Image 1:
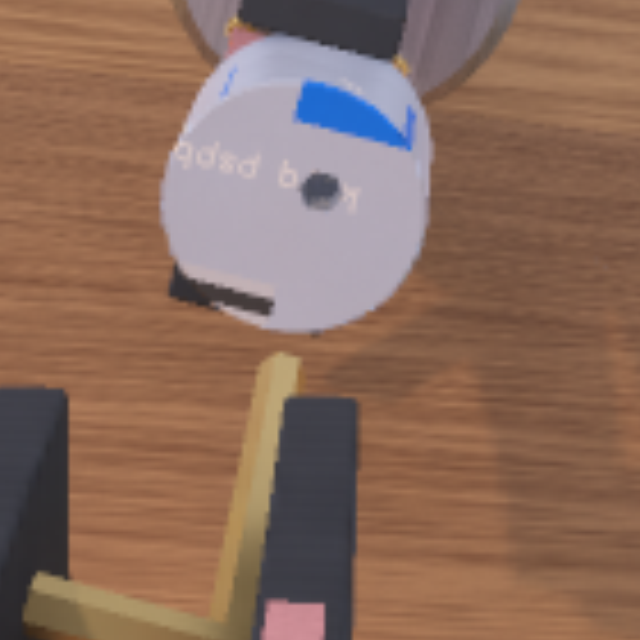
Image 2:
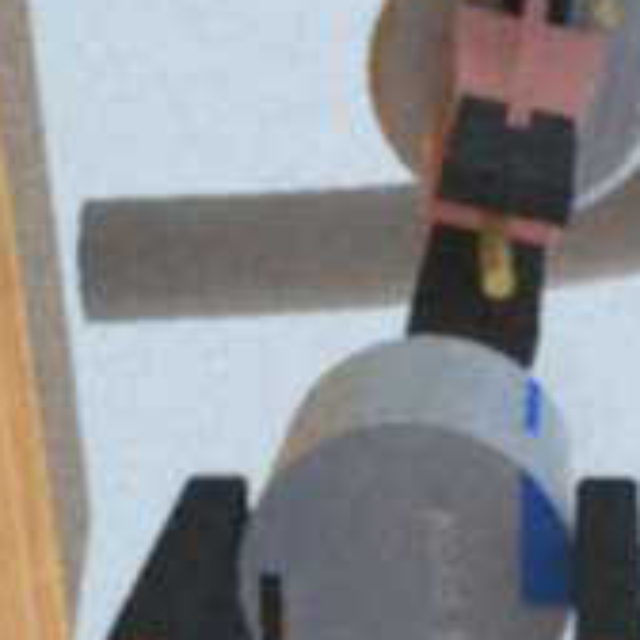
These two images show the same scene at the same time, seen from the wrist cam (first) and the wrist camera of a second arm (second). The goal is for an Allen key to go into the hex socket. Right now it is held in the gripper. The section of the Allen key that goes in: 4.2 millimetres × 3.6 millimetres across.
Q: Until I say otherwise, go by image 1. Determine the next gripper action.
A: Swing the Allen key's back end 4 deg nearer to the camera, pivoting on its leading end. Roll it 2 deg anticlockwise, as seen from its back end. Move the Allen key 1.4 mm further from the camera. Then guide it straight in.
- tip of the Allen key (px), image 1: (282, 371)
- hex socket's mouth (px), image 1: (321, 192)
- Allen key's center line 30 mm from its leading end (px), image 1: (247, 568)
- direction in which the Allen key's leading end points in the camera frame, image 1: [0.04, -0.31, 0.95]
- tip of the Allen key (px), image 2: (497, 283)
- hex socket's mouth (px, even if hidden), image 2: (456, 452)
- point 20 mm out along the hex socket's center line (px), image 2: (469, 376)
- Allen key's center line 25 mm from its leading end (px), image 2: (493, 222)
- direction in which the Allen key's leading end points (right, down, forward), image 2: [0.07, 0.25, -0.97]
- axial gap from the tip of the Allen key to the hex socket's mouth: 51.6 mm
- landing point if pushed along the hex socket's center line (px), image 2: (470, 452)
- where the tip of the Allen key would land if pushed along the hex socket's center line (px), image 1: (324, 180)
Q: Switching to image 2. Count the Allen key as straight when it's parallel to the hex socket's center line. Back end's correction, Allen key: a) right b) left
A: a
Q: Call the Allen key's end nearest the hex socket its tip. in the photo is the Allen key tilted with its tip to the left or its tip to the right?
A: right
